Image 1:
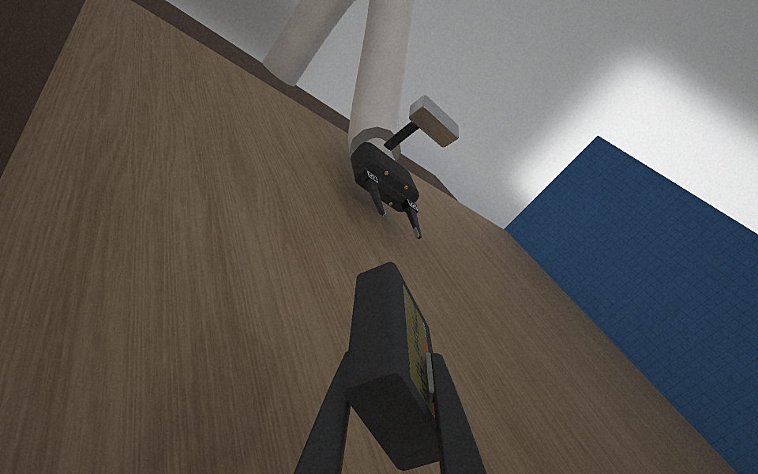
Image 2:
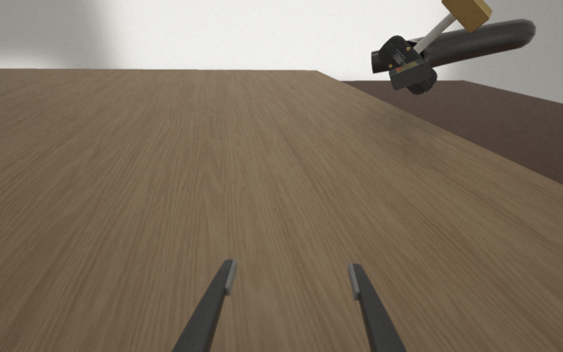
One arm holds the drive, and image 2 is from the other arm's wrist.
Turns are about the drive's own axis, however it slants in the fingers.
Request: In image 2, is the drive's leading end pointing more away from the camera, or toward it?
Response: Toward
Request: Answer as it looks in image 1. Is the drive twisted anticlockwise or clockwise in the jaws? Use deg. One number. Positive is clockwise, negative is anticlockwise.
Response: -25
